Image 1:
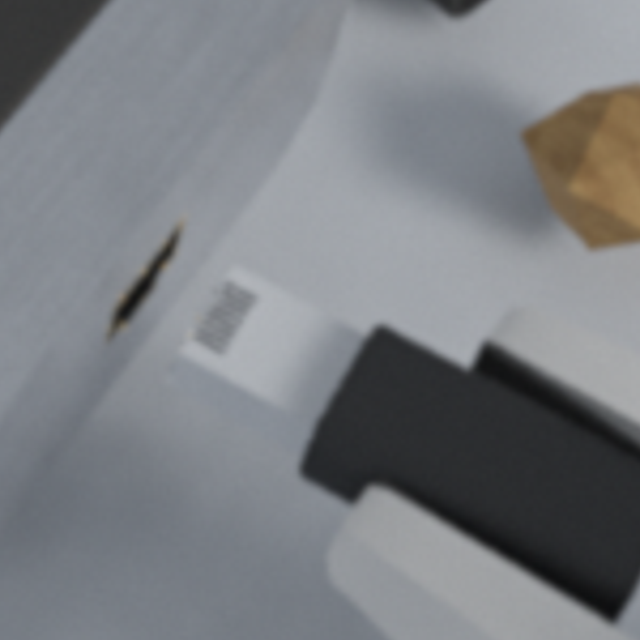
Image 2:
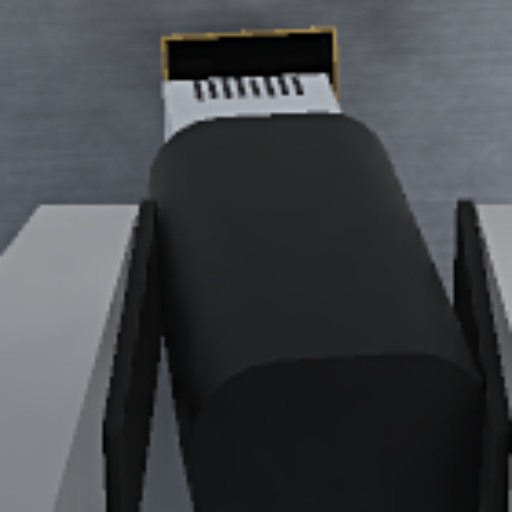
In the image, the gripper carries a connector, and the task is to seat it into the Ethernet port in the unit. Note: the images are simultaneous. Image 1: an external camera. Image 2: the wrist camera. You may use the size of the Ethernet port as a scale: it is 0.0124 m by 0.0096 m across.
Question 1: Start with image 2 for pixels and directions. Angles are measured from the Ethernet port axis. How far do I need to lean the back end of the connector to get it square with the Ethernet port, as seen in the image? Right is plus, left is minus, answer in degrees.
-4.4°
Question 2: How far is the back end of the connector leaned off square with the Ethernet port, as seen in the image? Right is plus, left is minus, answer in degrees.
4.4°
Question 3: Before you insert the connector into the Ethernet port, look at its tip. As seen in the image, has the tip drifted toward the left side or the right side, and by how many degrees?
The left side, 4.4 degrees
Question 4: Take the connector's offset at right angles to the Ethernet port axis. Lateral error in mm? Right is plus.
-1 mm
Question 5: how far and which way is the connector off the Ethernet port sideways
1 mm left
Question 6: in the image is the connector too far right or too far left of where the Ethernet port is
too far left
